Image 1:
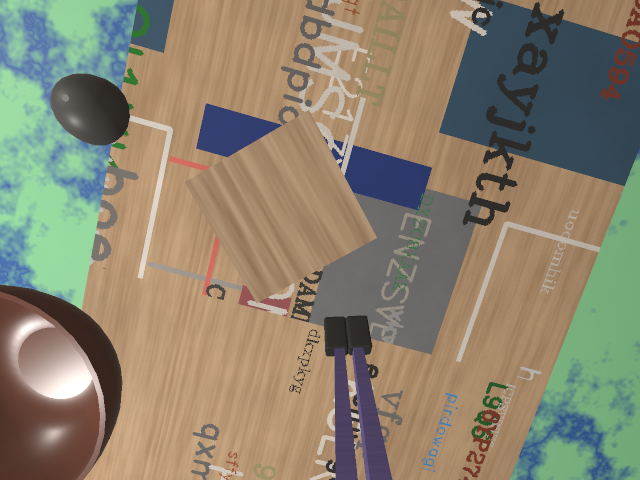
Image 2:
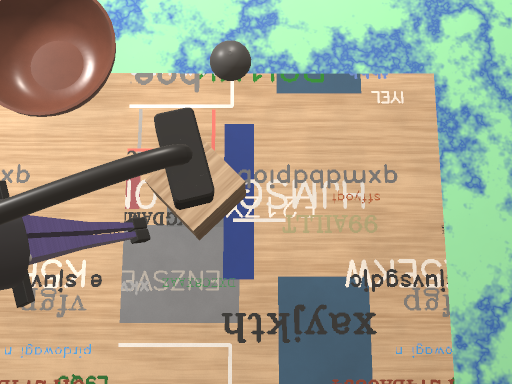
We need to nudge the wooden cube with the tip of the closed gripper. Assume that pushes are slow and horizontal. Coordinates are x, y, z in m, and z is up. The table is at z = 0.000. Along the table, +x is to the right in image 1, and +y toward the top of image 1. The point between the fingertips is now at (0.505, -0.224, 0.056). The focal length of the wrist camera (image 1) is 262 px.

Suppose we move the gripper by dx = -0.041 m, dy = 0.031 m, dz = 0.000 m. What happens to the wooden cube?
It slides, and turns clockwise by about 25° (seen from above).

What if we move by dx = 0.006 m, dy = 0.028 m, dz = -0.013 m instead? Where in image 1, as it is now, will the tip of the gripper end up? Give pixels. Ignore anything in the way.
(354, 259)

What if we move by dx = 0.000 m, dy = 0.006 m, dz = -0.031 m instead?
(339, 289)

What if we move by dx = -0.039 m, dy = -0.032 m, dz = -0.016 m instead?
(271, 364)

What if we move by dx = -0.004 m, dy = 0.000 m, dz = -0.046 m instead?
(332, 292)

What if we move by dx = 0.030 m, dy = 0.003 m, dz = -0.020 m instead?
(394, 301)

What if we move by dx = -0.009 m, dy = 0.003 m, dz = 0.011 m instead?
(327, 324)
